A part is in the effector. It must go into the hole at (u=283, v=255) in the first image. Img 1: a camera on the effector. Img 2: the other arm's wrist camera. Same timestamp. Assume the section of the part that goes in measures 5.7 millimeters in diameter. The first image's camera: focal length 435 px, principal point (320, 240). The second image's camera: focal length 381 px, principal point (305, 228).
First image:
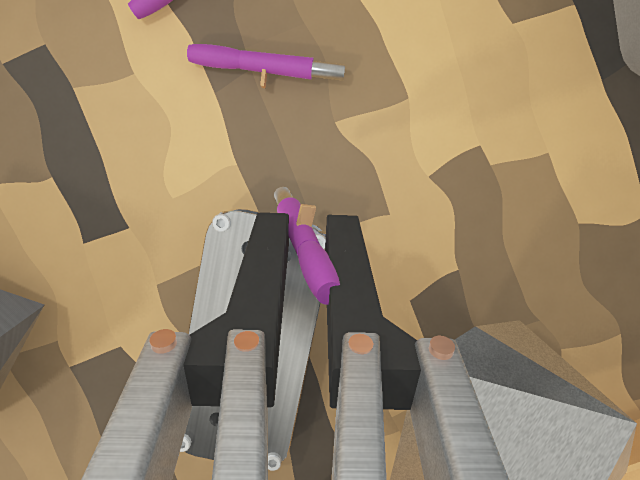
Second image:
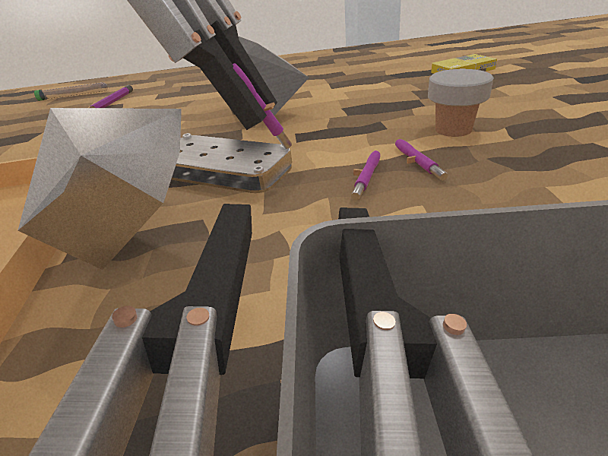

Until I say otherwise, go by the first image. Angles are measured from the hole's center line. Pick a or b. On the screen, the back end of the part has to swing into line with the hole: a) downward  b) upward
b
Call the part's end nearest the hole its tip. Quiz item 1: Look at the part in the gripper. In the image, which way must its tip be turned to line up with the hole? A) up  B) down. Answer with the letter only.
B
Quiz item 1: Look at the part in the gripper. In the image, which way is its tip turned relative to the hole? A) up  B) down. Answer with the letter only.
A
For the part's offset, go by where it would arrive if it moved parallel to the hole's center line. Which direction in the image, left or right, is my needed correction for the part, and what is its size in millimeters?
Left, 1.1 mm
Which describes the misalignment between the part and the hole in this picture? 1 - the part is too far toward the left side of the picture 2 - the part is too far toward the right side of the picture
2
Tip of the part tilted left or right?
Left
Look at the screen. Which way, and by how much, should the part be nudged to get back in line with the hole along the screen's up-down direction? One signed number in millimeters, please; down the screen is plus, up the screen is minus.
+23.2 mm
